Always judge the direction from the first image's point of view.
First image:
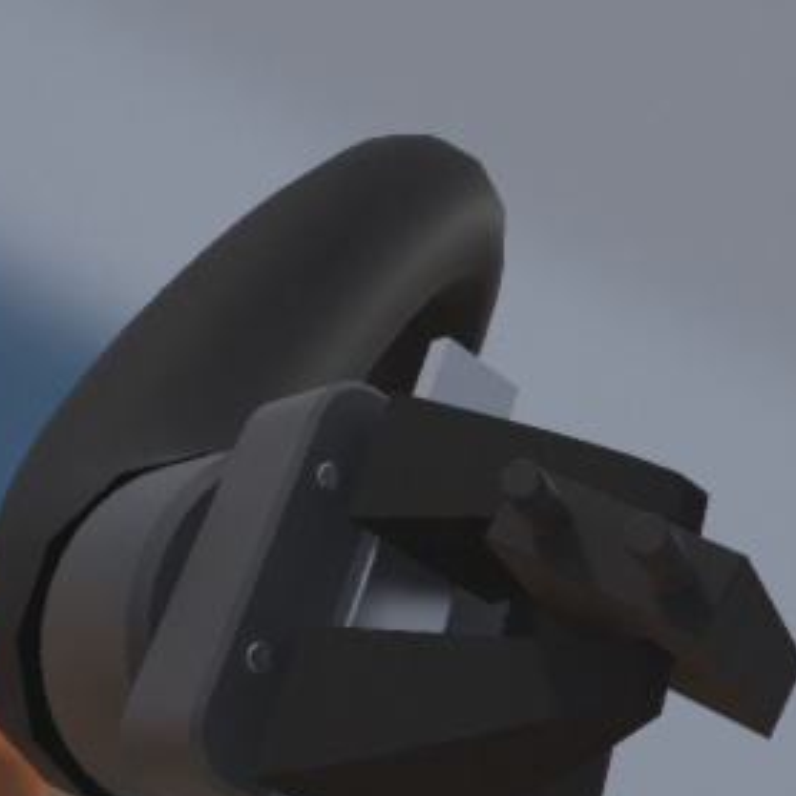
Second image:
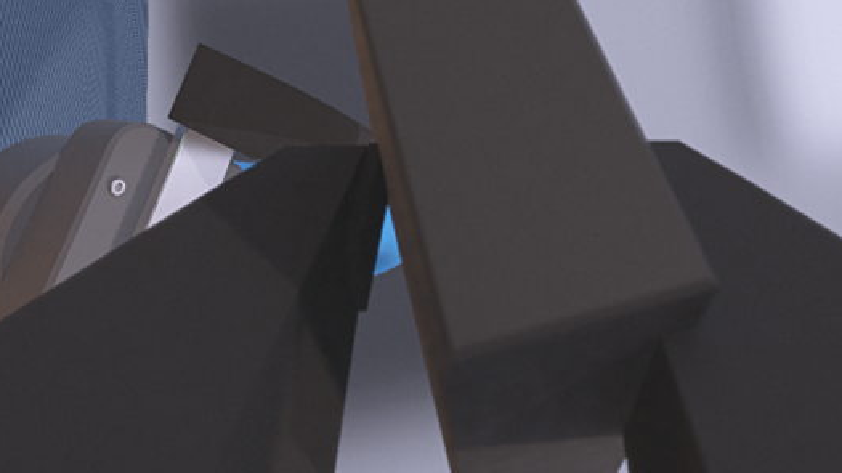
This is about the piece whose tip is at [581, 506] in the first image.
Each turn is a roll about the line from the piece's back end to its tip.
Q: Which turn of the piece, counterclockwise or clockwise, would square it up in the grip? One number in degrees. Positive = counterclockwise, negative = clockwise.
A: 16
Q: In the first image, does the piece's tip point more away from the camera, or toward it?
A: Toward
